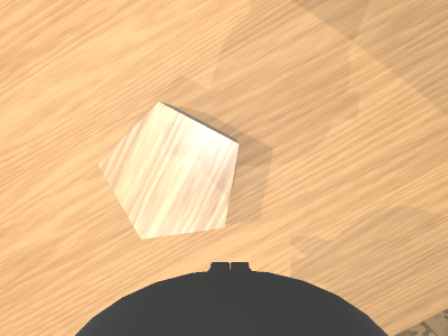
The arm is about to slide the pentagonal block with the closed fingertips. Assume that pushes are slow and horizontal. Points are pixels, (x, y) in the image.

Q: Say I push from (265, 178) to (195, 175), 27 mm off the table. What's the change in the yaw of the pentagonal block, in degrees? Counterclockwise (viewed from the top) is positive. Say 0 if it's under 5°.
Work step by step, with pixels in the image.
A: In the image, it goes mostly left.
The center of mass is at (177, 171).
The push's line passes through the center of mass.
Pushing left, through the center of mass, slides it with almost no turn.
Answer: 0
